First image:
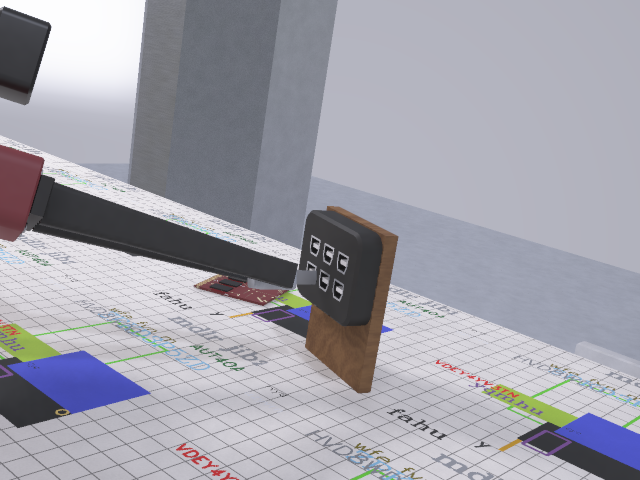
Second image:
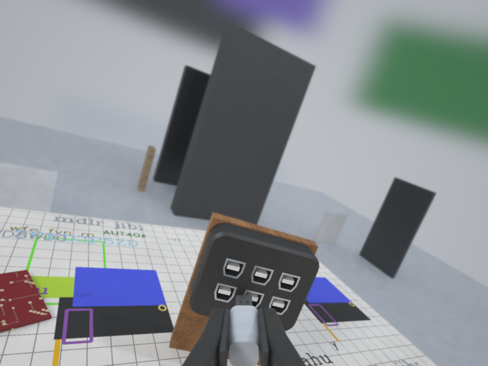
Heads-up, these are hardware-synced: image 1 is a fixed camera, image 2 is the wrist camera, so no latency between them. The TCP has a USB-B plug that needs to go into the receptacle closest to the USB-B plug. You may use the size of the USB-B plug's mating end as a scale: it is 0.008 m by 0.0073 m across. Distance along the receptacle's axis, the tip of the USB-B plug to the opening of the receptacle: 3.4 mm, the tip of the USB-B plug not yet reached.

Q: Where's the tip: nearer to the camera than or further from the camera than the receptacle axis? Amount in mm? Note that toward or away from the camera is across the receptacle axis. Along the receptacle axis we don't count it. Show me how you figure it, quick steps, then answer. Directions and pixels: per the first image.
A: The first image: tip at (314,277), receptacle at (323,280)
The second image: tip at (244,301), receptacle at (252,299)
Let g be the gap along the axis, d the offset away from the first image's camera, and s the offset downward in the first image
s ≈ -1.7 mm
In the first image it looks 5.2 mm out along the axis: 0.87 g + 0.49 d = 5.2
In the second image it looks -4.2 mm across the axis (right is positive): -0.98 d - 0.2 s = -4.2
Solving: g = 3.4 mm, d = 4.6 mm
So: further, 4.6 mm
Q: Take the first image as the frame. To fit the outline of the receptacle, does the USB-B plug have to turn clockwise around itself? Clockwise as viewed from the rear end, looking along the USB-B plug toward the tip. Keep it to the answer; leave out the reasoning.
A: yes
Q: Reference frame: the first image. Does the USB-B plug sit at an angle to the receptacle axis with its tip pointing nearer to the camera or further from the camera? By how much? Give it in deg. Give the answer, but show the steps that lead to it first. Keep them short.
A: Tip at (314,277)
10 mm back along its center line: (296,277)
If it were straight, that would be at (297,277)
The difference has a component of 0.9 px further from the camera
At about 0.88 px/mm, that's 0.9 / 0.88 = 1.0 mm
Its rear end leans asin(1.0 / 10) = 6° that way, so its tip points nearer to the camera
So: nearer, 6 degrees
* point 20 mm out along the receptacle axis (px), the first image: (289,281)
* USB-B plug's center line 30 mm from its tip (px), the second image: (243,345)
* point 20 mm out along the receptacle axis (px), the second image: (257,326)
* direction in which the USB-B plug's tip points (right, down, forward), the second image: [0.00, -0.23, 0.97]
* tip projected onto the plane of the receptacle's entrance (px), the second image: (243,297)
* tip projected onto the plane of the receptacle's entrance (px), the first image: (319,277)
